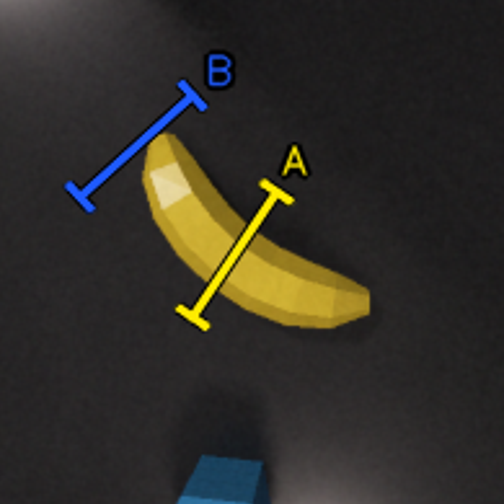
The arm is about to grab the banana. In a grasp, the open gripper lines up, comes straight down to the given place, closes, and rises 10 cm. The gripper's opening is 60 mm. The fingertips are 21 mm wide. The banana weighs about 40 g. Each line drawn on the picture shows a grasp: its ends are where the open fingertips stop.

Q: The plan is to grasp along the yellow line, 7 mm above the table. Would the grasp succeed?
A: Yes
